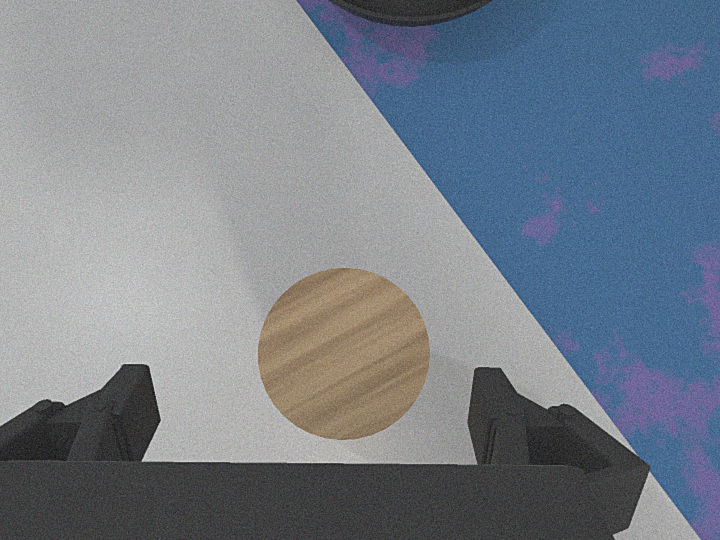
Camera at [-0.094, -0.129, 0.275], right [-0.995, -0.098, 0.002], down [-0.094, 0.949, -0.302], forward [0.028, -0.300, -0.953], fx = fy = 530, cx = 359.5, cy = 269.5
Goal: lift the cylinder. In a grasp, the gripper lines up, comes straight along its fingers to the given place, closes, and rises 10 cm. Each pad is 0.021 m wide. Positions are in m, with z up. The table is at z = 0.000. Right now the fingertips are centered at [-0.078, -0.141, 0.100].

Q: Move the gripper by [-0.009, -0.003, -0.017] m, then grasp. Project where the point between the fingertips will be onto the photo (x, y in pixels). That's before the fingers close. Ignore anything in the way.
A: [342, 393]

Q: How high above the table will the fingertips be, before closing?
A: 0.083 m

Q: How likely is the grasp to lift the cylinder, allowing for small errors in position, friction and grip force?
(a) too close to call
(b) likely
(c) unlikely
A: b
